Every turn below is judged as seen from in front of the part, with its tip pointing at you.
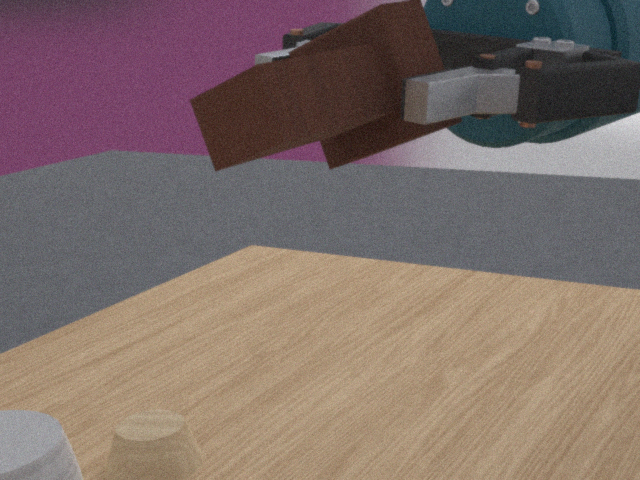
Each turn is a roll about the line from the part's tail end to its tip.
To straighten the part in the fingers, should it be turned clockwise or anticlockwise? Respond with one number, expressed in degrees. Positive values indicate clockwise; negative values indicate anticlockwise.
27

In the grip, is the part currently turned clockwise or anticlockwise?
Anticlockwise
